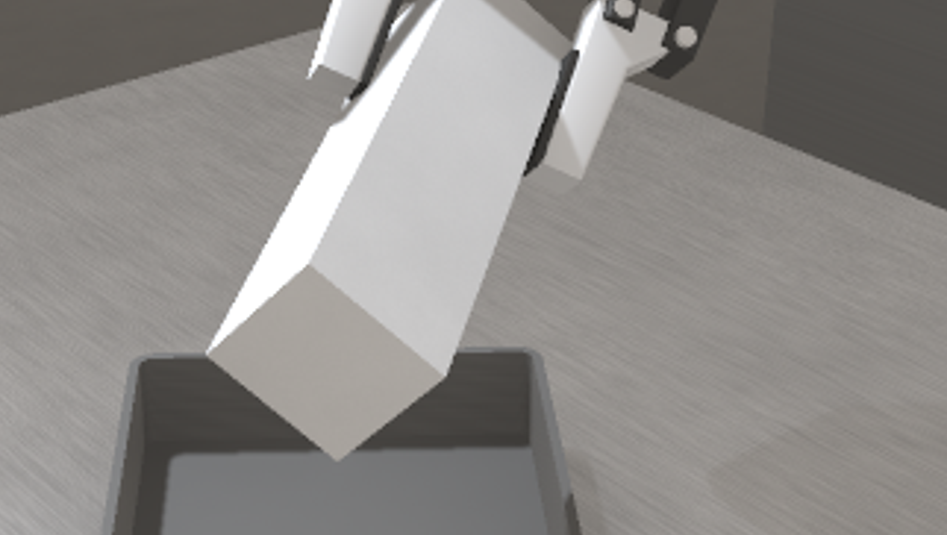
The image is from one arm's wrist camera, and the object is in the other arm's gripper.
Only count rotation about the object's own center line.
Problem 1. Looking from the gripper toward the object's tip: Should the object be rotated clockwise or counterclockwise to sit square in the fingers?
clockwise
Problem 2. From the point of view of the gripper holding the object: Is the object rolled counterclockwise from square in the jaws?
yes
